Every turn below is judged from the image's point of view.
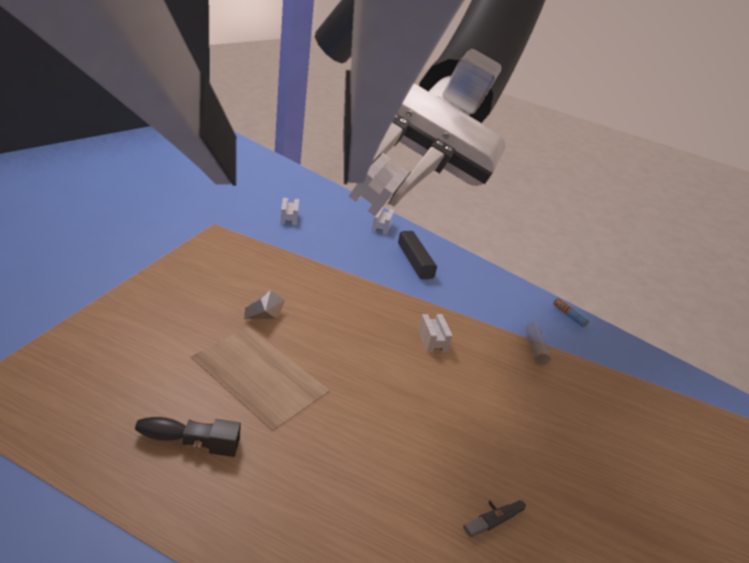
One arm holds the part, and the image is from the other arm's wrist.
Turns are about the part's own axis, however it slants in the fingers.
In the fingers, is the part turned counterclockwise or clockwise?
Clockwise
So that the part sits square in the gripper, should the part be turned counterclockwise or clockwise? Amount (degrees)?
Counterclockwise, 6.7 degrees
